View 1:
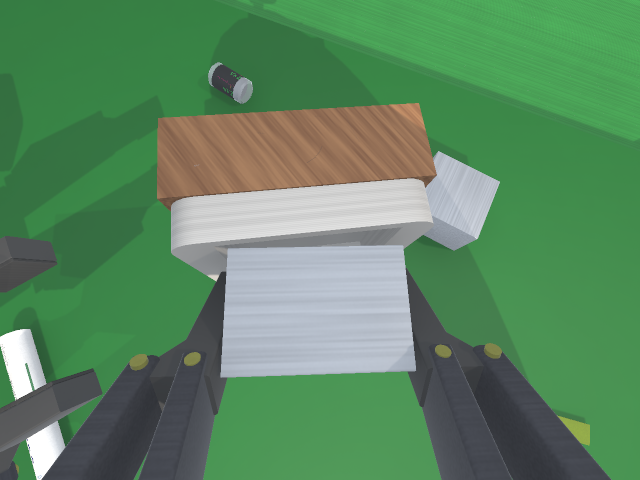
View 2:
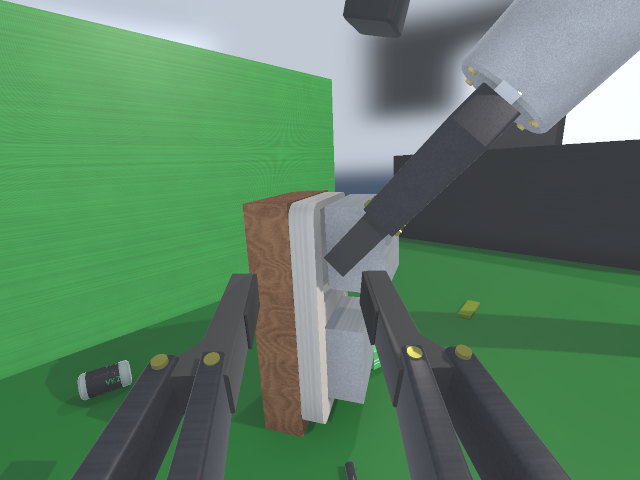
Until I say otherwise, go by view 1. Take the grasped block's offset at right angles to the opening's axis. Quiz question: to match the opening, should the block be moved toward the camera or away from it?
Away from it
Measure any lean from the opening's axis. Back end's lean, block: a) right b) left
b
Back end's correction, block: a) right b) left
a
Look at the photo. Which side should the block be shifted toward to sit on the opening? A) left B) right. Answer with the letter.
A
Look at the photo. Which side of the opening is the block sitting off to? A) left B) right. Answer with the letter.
B
